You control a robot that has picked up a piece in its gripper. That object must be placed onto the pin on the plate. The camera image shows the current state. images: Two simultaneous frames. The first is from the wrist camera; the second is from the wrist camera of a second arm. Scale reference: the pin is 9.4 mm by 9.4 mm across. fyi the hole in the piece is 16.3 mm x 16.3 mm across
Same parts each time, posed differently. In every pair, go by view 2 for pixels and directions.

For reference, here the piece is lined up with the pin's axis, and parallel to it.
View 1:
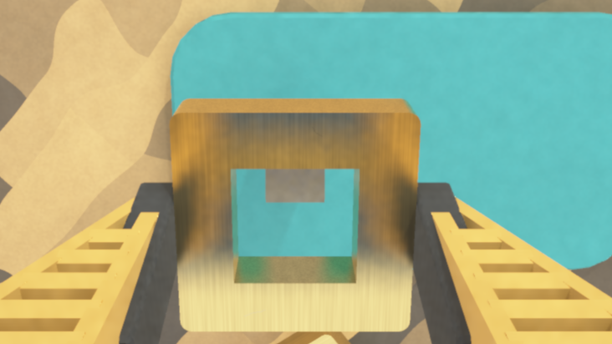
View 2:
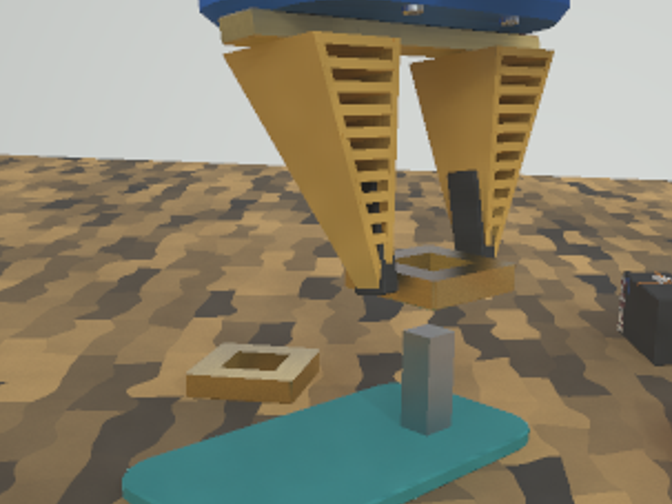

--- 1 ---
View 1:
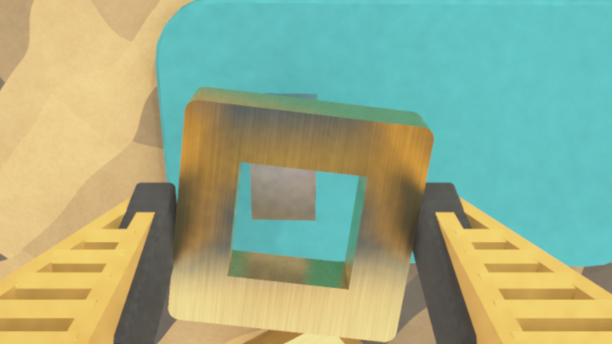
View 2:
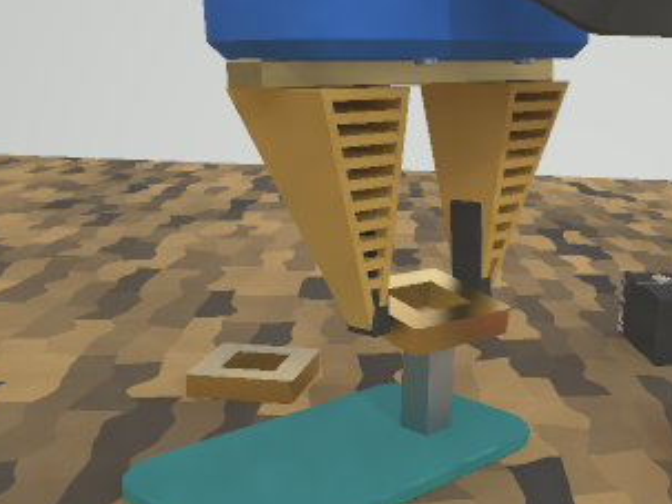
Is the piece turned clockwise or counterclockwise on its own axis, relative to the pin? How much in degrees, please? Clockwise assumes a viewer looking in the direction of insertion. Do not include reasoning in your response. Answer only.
clockwise, 7.2 degrees
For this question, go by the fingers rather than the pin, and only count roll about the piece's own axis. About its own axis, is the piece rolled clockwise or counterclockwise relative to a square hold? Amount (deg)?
clockwise, 7.2 degrees
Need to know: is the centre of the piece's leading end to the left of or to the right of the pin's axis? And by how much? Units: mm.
left, 1.5 mm
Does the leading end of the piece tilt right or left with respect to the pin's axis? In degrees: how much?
left, 4.2 degrees
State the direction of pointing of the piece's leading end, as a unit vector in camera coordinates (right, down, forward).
[-0.14, 0.93, 0.33]

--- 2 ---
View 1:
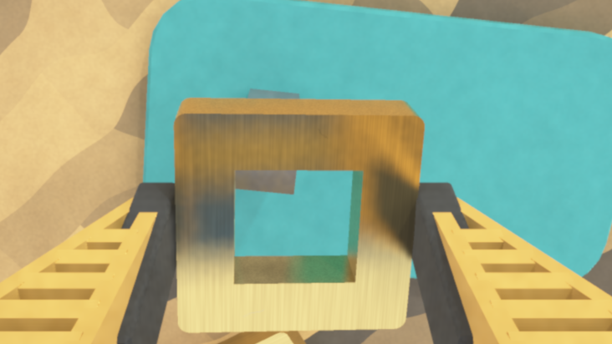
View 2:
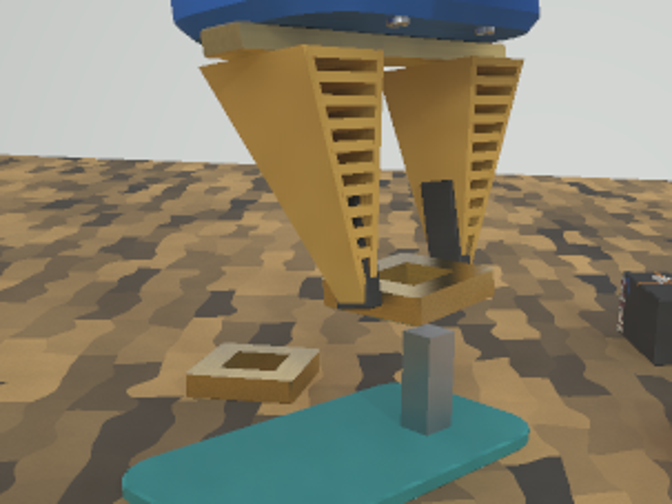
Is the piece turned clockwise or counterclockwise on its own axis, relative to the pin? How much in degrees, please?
counterclockwise, 4.2 degrees
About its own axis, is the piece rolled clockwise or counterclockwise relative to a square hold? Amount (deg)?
clockwise, 2.0 degrees
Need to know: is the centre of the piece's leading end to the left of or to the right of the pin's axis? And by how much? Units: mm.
left, 4.9 mm
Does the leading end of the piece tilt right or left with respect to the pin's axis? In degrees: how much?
right, 3.7 degrees
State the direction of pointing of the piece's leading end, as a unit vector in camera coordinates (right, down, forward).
[0.00, 0.96, 0.27]

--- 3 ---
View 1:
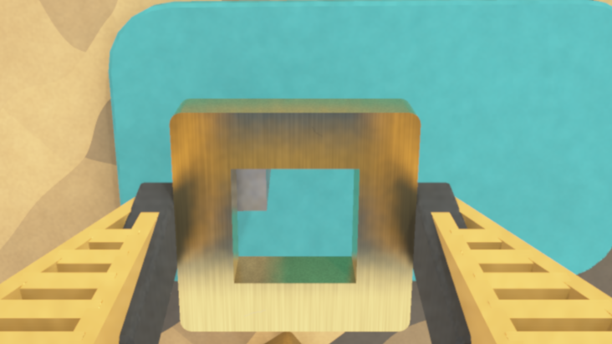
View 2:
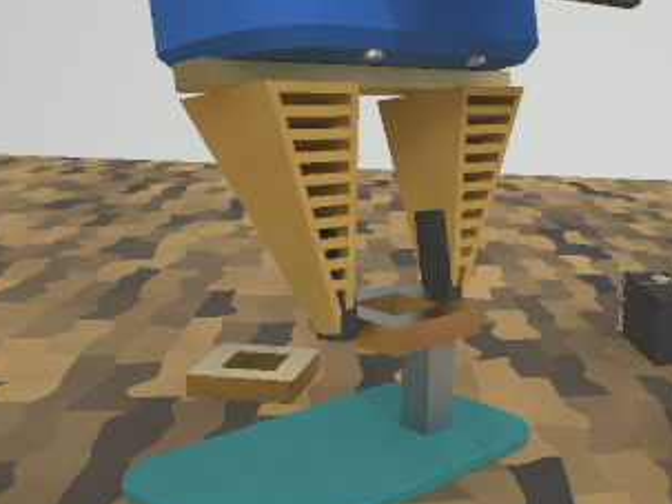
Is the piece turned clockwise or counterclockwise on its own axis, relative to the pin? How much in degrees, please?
clockwise, 0.5 degrees
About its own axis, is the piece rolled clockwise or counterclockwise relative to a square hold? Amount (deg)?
0.0 degrees
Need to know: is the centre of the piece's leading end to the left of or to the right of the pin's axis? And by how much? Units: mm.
left, 8.5 mm
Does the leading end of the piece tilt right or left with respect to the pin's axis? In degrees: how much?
0.0 degrees
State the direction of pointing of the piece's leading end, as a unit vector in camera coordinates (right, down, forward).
[-0.06, 0.97, 0.22]

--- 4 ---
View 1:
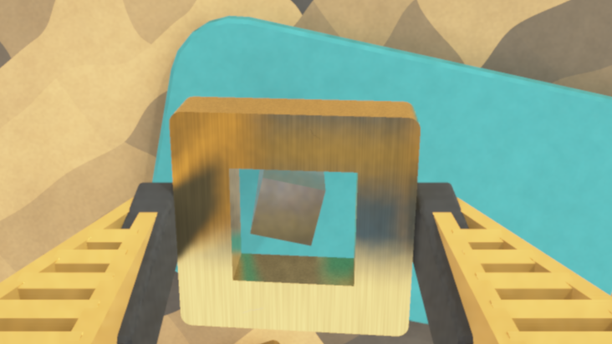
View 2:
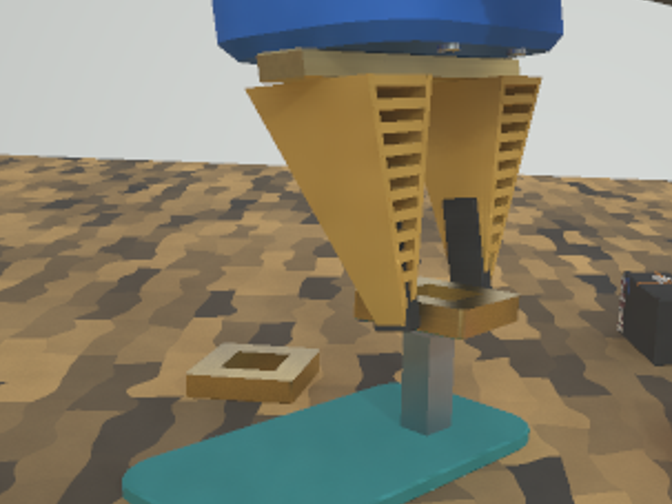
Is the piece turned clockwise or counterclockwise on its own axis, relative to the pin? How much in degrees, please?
counterclockwise, 12.5 degrees
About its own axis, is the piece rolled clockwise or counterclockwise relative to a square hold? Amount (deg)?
0.0 degrees
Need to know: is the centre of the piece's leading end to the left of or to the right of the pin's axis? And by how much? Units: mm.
right, 2.1 mm
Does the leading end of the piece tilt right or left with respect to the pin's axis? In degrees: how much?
left, 2.8 degrees
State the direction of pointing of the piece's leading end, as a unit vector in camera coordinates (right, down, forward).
[-0.10, 0.98, 0.15]

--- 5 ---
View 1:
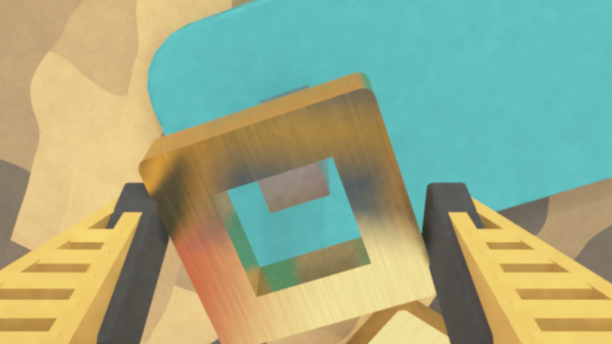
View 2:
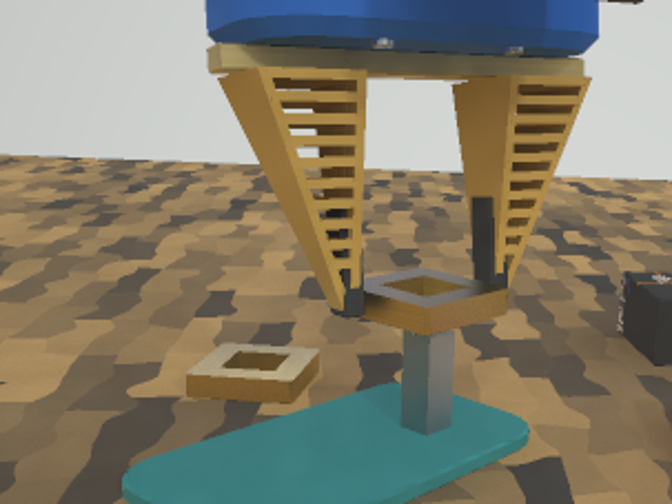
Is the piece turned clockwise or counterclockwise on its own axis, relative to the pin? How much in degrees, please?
0.0 degrees
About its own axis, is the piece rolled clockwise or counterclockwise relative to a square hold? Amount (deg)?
counterclockwise, 19.7 degrees
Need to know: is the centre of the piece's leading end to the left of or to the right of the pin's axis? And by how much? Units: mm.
left, 1.5 mm
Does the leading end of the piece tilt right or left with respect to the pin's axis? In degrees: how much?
left, 0.1 degrees
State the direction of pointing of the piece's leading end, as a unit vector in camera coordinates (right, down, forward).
[-0.06, 0.97, 0.22]
